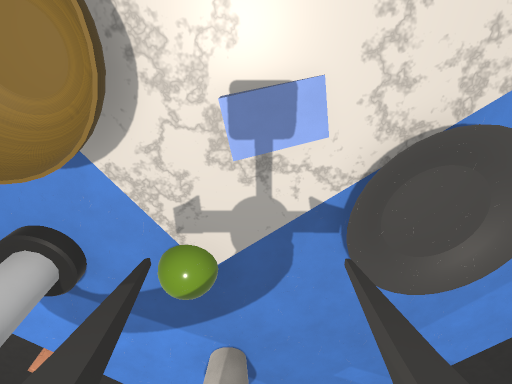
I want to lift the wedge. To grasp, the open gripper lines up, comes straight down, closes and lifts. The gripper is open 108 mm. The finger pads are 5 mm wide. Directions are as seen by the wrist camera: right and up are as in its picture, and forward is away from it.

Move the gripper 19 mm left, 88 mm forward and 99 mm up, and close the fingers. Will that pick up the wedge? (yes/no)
no
